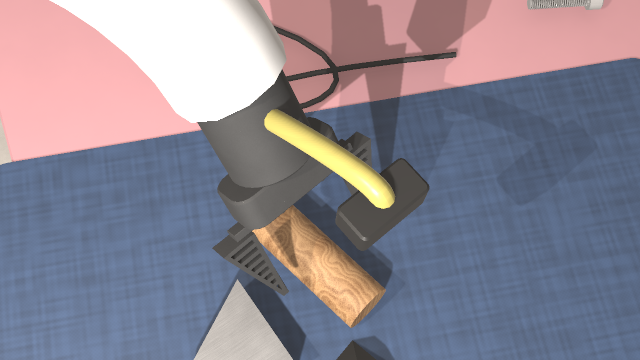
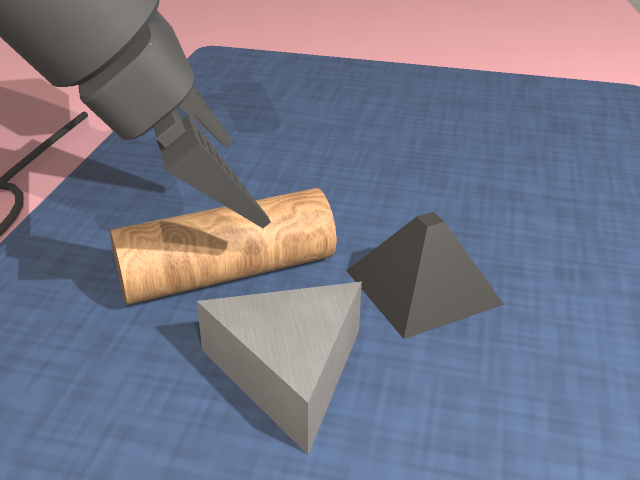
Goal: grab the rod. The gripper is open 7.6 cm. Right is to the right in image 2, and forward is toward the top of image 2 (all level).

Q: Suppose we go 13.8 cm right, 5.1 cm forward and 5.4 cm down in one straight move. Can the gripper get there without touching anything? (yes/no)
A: no
